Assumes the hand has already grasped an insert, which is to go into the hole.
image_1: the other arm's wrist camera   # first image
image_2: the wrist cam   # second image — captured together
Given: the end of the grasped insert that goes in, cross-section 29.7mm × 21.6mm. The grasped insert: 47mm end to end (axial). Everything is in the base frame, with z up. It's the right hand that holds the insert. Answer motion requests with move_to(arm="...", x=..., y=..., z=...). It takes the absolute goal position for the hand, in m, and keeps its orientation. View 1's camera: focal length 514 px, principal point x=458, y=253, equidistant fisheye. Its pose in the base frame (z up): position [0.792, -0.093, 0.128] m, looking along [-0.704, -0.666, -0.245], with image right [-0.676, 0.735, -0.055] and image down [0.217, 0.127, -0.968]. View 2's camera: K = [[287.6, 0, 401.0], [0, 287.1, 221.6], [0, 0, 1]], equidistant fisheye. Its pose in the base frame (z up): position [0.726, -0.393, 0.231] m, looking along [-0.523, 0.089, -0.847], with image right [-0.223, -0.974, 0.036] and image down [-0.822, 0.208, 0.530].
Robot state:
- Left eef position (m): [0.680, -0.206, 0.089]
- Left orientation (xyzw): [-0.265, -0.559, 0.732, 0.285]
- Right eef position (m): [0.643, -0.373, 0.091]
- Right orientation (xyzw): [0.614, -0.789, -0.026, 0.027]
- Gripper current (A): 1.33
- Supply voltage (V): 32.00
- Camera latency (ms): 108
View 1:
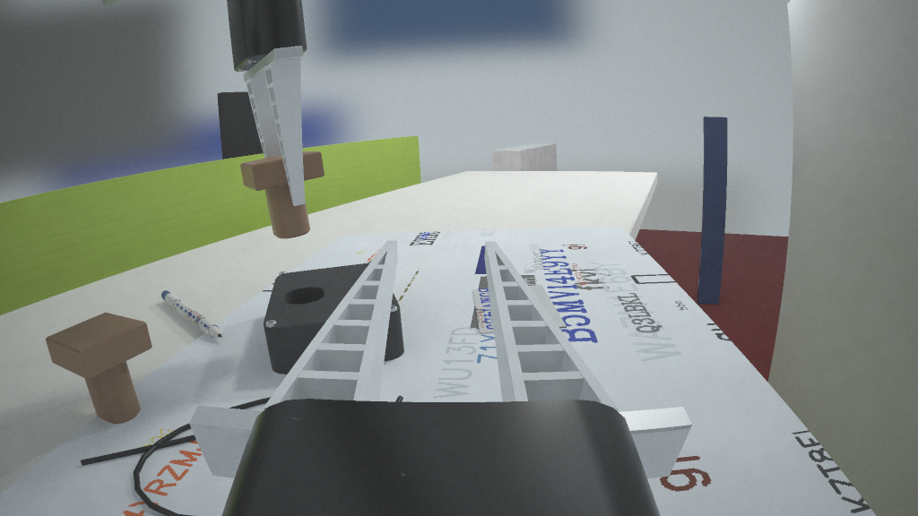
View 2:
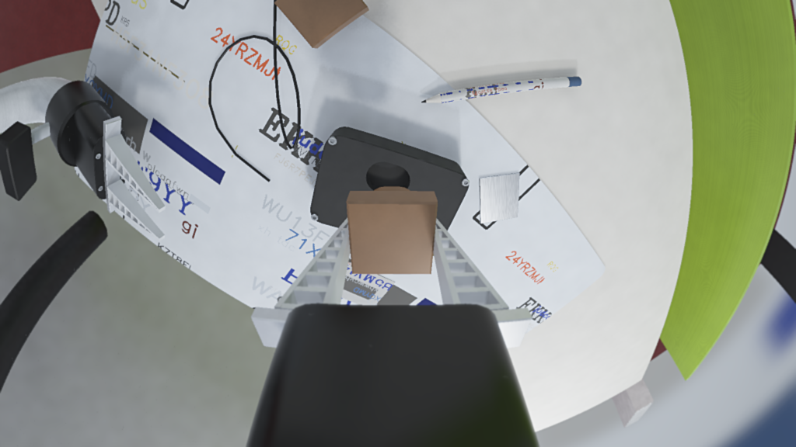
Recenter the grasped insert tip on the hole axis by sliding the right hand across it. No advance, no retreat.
move_to(arm="right", x=0.642, y=-0.370, z=0.091)
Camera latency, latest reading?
108 ms
